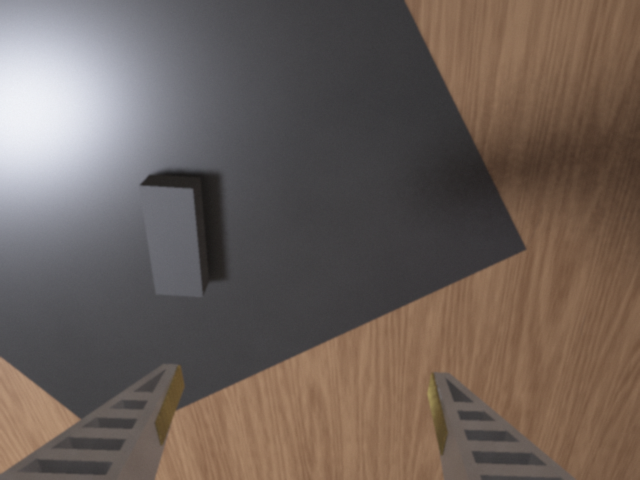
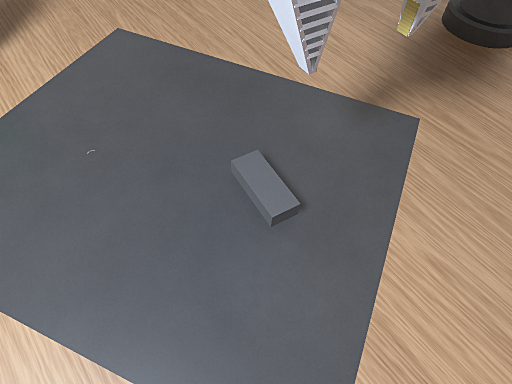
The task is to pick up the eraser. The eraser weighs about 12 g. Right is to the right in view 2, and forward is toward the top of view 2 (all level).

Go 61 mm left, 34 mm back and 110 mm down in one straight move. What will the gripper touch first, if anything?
The table
